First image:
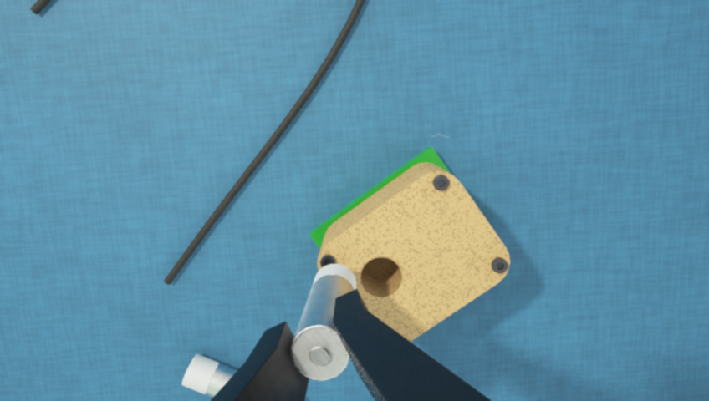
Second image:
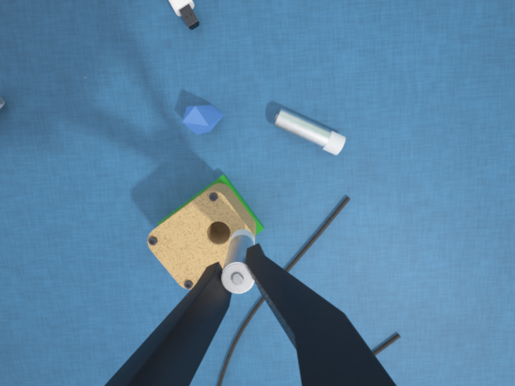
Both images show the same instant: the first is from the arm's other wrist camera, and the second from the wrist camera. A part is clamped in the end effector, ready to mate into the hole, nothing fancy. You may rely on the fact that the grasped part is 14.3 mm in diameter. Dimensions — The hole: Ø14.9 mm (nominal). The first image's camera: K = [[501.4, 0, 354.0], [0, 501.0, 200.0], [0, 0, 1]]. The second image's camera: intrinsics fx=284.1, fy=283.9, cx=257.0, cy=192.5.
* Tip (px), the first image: (335, 283)
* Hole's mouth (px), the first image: (381, 278)
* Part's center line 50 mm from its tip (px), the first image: (319, 354)
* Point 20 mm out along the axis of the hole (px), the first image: (383, 298)
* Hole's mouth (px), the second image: (218, 233)
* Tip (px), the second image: (242, 240)
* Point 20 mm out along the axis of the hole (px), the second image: (213, 243)
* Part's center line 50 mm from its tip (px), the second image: (237, 278)
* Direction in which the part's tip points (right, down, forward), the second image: [-0.01, -0.16, 0.99]
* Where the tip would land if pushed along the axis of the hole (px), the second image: (243, 235)
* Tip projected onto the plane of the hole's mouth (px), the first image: (336, 274)
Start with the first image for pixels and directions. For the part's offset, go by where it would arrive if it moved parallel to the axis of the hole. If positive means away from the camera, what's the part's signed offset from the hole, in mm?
-1.2 mm
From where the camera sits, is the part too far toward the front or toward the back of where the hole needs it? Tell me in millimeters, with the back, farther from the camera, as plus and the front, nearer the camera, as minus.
-1.2 mm
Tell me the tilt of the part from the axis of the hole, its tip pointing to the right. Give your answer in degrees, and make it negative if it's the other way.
1
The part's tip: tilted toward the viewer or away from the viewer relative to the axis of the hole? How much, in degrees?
Toward, 1°
